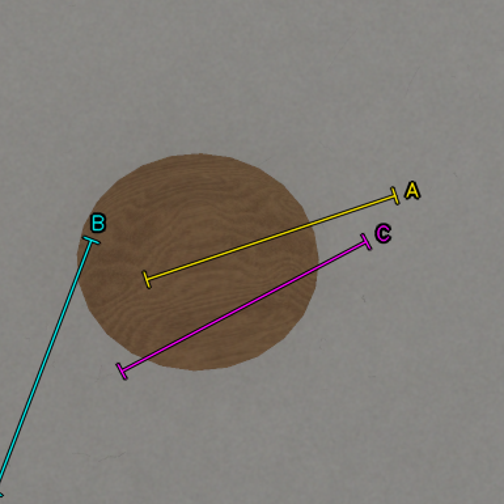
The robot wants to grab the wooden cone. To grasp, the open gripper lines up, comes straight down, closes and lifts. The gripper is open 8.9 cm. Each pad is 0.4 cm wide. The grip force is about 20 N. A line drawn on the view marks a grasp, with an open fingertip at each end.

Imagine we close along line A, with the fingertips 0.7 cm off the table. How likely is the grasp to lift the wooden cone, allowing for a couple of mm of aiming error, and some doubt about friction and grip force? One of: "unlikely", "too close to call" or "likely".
unlikely
